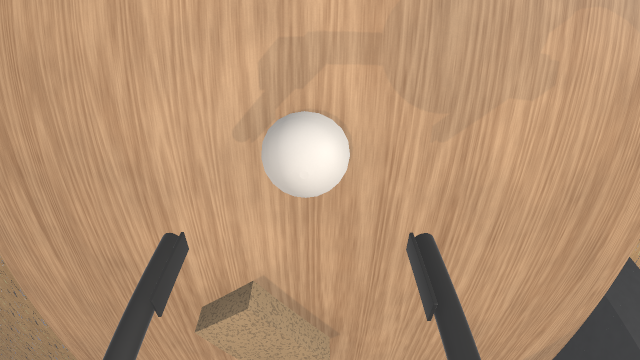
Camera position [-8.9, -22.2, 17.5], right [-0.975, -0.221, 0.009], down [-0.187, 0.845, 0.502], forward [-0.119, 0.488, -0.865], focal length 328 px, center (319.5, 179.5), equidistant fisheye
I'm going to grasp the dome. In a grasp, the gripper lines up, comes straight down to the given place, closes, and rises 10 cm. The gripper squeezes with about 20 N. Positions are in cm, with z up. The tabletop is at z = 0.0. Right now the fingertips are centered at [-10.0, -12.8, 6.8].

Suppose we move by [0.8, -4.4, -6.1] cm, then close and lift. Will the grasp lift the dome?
No

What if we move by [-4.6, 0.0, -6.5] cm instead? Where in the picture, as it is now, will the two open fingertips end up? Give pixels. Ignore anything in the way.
[294, 185] and [448, 184]

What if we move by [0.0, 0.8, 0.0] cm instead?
[187, 252] and [401, 253]

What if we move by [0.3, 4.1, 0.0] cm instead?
[184, 294] and [371, 298]

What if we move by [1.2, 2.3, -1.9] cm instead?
[178, 243] and [362, 245]
